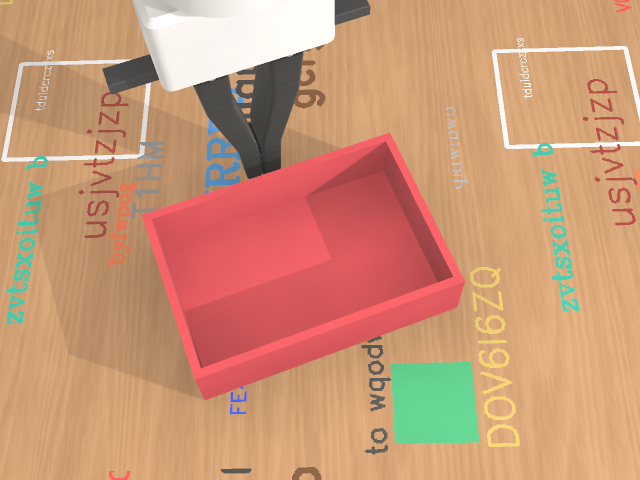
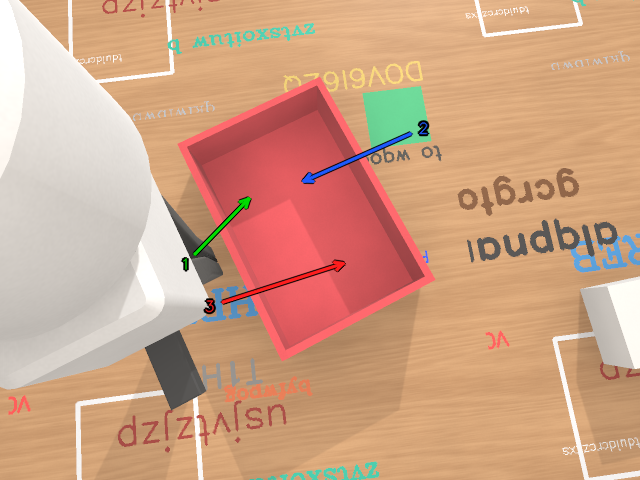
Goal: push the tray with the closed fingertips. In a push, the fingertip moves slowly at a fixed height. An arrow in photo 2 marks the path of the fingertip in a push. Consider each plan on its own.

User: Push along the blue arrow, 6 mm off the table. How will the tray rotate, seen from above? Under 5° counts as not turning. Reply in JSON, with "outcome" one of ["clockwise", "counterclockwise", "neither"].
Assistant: {"outcome": "counterclockwise"}

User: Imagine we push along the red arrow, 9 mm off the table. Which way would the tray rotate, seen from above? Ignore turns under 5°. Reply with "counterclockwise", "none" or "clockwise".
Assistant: counterclockwise
